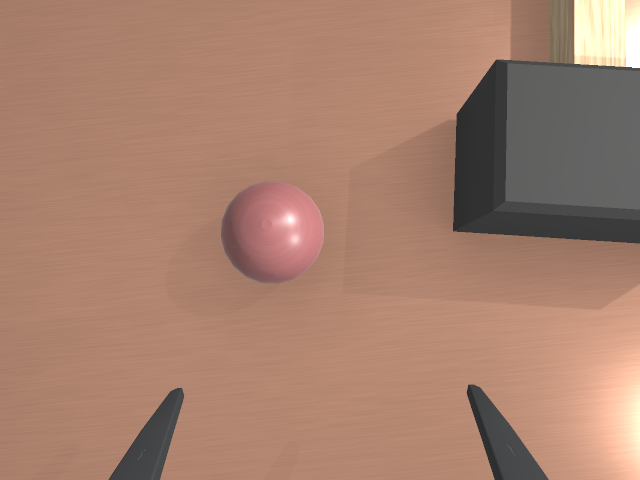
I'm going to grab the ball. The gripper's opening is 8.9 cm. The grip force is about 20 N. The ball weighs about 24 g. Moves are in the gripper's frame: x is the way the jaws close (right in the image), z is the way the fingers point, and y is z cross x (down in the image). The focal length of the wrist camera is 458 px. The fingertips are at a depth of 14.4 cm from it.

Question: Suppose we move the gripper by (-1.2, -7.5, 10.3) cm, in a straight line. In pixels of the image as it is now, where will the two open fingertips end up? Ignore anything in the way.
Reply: (184, 68) and (399, 64)

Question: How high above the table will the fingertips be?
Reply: 3.0 cm

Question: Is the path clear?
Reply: Yes.

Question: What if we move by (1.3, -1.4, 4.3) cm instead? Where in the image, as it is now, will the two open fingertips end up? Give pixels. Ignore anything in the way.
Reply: (239, 273) and (477, 270)

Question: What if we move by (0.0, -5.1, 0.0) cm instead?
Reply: (147, 259) and (499, 254)

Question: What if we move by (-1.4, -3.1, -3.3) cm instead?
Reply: (53, 425) and (465, 420)

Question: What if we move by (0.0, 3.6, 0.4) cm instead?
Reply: (204, 447) and (449, 444)
